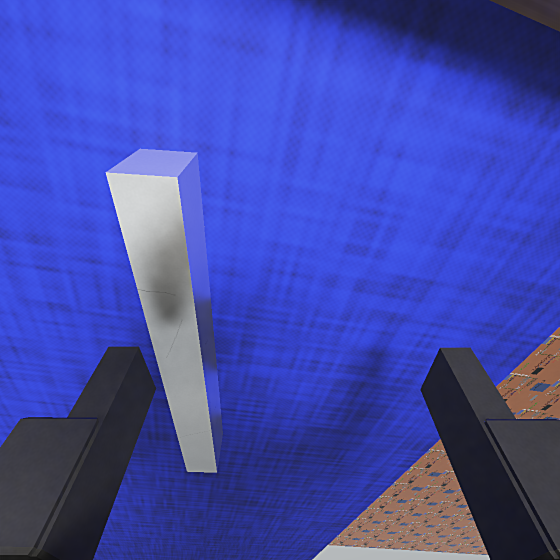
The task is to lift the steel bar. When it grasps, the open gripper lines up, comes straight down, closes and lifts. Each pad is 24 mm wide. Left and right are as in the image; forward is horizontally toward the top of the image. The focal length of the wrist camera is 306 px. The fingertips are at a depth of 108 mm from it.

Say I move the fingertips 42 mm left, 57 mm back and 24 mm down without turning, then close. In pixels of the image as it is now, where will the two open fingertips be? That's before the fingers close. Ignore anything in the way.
(112, 397) and (299, 398)

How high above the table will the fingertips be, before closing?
18 mm

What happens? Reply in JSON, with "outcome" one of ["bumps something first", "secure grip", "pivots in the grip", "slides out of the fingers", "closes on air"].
{"outcome": "secure grip"}

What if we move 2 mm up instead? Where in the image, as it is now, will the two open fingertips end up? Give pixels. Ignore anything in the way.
(146, 372) and (430, 373)

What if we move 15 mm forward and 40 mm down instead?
(172, 267) and (402, 268)

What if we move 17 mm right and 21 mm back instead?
(205, 400) and (455, 401)

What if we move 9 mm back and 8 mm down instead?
(161, 364) and (414, 365)
